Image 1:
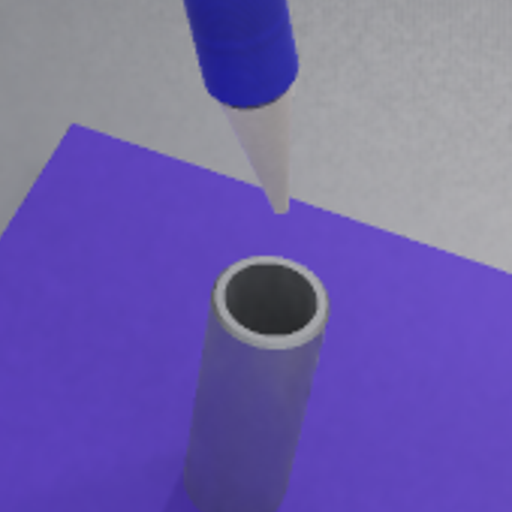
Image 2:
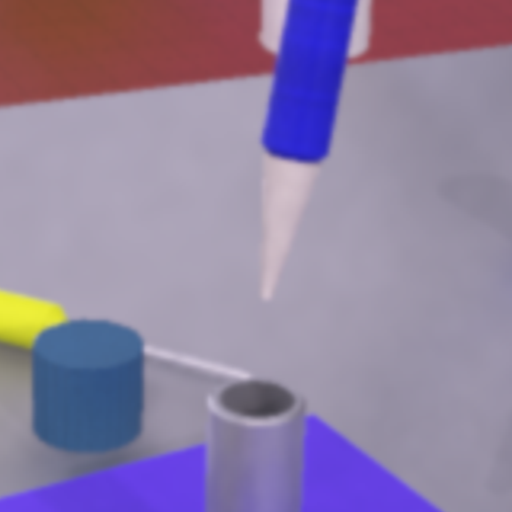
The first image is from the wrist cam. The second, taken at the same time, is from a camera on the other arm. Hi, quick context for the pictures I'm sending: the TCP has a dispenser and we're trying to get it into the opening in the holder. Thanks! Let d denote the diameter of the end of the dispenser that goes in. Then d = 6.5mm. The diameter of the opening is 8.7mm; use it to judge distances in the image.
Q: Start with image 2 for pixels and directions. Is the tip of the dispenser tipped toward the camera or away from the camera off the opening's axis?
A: toward
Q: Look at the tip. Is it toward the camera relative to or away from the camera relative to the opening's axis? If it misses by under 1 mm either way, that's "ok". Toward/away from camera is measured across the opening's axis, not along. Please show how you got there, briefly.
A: Image 2: tip at (266, 298), opening at (257, 399)
Image 1: tip at (281, 208), opening at (270, 298)
Let g be the gap along the axis, d the offset away from image 2's camera, and s the offset to the right in image 2
s ≈ 0.6 mm
In image 2 it looks 11.1 mm out along the axis: 0.89 g + 0.46 d = 11.1
In image 1 it looks 7.9 mm out along the axis: 0.63 g - 0.55 d + 0.54 s = 7.9
Solving: g = 12.3 mm, d = 0.3 mm
=> ok
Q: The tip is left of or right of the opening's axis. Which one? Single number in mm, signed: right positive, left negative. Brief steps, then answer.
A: Tip at (266, 298), opening at (257, 399)
Gap along the axis ≈ 12.4 mm
Pushed straight in, it lands at (262, 397)
Its miss has a component of 4.9 px right
Scale that way ≈ 8.89 px/mm
Offset = 4.9 / 8.89 = 0.6 mm
=> 0.6
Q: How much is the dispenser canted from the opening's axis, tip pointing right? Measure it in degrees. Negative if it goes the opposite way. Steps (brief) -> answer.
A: Tip at (266, 298)
30 mm back along its center line: (316, 33)
If it were straight, that would be at (276, 43)
The difference has a component of 40.8 px right
At about 9.25 px/mm, that's 40.8 / 9.25 = 4.4 mm
Its upper end leans asin(4.4 / 30) = 8° that way, so its tip points left
=> -8
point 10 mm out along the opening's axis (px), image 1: (284, 228)
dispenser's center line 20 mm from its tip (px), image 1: (244, 44)
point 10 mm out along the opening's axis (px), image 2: (260, 318)
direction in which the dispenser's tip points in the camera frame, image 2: [-0.18, 0.98, 0.12]
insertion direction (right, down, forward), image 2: [-0.03, 0.94, 0.34]
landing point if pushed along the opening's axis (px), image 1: (264, 296)
